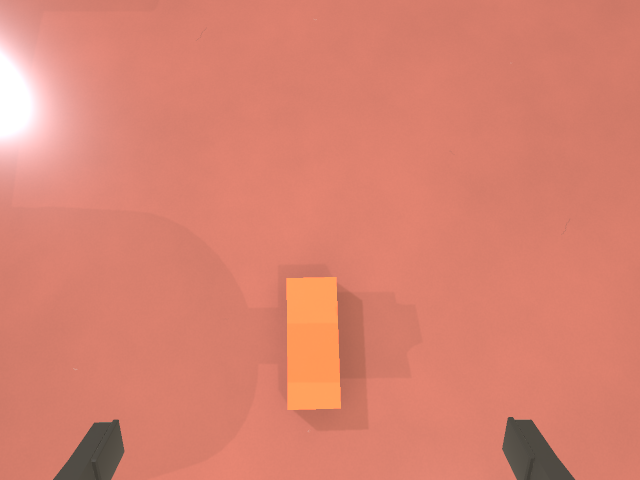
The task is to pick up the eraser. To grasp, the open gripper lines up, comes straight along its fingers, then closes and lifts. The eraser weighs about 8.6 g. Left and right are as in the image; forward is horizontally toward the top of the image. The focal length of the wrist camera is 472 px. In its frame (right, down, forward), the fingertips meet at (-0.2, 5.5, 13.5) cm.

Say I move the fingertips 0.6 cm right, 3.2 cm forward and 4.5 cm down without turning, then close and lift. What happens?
It's held firmly, and lifts cleanly.
